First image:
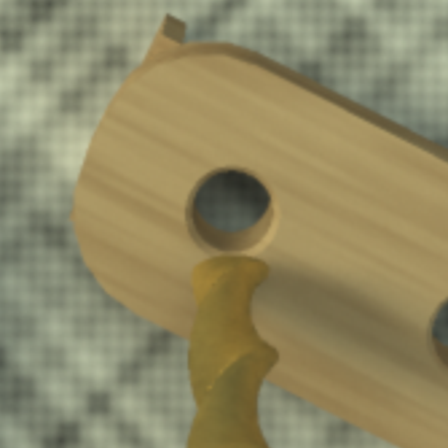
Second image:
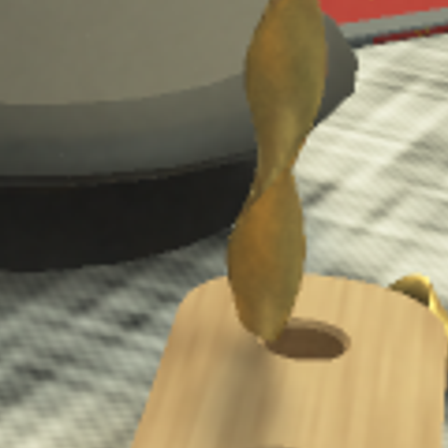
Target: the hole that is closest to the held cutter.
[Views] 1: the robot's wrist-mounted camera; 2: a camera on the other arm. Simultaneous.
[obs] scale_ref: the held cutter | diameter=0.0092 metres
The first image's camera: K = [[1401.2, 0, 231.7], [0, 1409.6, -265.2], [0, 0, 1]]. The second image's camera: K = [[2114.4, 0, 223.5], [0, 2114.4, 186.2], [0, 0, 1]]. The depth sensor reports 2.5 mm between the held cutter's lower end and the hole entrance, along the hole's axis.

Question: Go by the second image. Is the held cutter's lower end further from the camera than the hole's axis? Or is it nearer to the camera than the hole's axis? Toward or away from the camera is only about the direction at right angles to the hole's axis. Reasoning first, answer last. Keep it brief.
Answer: The second image: leading end at (258, 323), hole at (304, 339)
The first image: leading end at (230, 272), hole at (232, 213)
Let g be the gap along the axis, d the offset away from the second image's camera, and s the offset to the right in the second image
s ≈ -5.5 mm
In the second image it looks 1.3 mm out along the axis: 0.9 g + 0.44 d + 0.01 s = 1.3
In the first image it looks -0.2 mm across the axis (right is positive): -0.91 d + 0.41 s = -0.2
Solving: g = 2.6 mm, d = -2.3 mm
Final answer: nearer
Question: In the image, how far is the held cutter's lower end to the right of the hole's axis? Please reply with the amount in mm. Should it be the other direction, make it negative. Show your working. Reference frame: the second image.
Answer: Leading end at (258, 323), hole at (304, 339)
Gap along the axis ≈ 2.5 mm
Pushed straight in, it lands at (256, 342)
Its miss has a component of 46.9 px to the left
Scale that way ≈ 8.49 px/mm
Offset = 46.9 / 8.49 = 5.5 mm
Final answer: -5.5
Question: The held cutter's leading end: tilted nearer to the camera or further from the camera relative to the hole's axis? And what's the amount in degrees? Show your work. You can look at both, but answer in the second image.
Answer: Leading end at (258, 323)
30 mm back along its center line: (283, 82)
If it were straight, that would be at (281, 81)
The difference has a component of 0.7 px nearer to the camera
At about 2.96 px/mm, that's 0.7 / 2.96 = 0.2 mm
Its tail end leans asin(0.2 / 30) = 0° that way
Final answer: 0°
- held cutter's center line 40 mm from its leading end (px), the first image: (236, 441)
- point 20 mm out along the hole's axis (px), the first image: (233, 277)
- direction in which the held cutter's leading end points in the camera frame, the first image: [-0.01, 0.01, 1.00]
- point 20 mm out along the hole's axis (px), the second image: (320, 183)
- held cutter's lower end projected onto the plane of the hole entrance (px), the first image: (230, 264)
